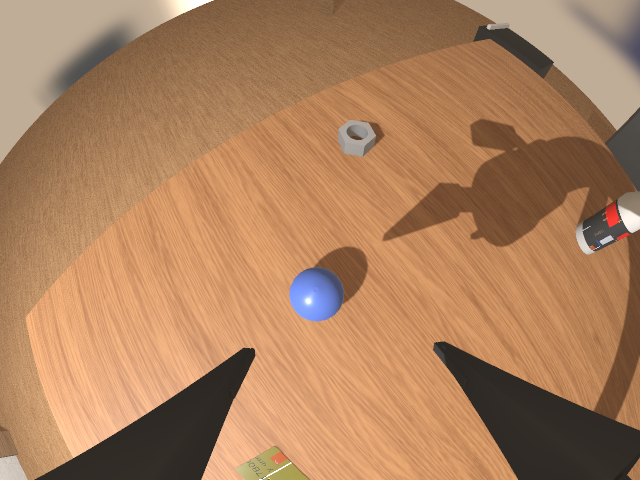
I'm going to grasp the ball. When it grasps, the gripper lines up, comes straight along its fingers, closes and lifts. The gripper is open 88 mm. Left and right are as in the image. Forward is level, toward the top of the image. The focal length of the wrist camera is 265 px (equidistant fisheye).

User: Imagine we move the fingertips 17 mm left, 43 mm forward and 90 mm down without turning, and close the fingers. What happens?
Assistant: It's held firmly, and lifts cleanly.
